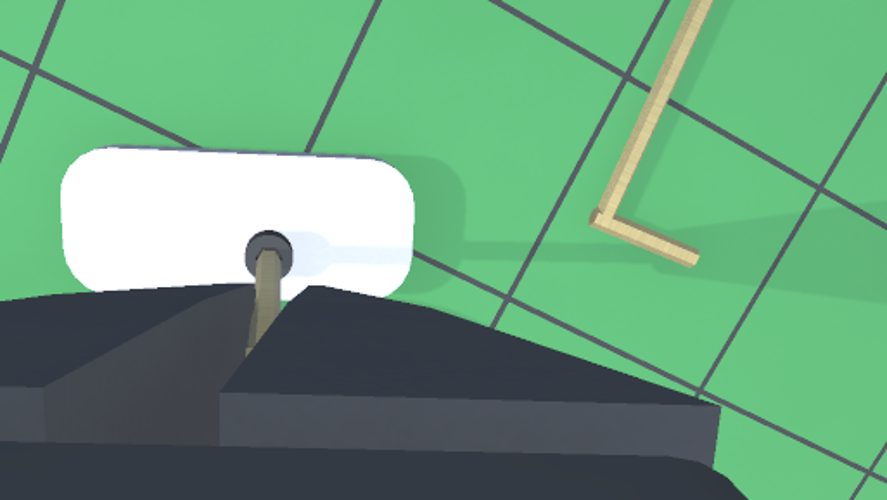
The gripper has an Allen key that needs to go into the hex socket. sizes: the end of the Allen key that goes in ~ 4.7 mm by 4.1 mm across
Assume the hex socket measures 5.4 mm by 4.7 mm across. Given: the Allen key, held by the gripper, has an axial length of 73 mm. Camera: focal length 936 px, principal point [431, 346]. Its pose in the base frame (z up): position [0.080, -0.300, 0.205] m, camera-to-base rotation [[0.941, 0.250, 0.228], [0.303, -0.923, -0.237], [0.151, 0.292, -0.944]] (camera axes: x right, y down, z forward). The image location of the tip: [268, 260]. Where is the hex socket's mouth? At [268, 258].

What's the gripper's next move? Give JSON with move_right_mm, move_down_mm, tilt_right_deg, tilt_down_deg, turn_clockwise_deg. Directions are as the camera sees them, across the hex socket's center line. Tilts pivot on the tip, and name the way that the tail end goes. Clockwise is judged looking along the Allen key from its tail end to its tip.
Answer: {"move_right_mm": 0.0, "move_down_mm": 0.0, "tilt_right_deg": 0, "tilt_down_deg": 1, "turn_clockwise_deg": 0}
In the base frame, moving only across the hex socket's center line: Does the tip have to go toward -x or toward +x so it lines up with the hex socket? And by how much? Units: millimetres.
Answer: 0.0 mm
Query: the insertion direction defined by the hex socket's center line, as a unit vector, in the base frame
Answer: [0.00, 0.00, -1.00]
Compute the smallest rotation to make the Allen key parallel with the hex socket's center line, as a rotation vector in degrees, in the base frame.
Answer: [1, 0, 0]
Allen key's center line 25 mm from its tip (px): [267, 287]
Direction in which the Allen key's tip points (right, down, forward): [-0.15, -0.28, 0.95]
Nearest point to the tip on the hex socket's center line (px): [268, 260]
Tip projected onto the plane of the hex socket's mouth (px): [268, 258]
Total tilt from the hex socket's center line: 1°
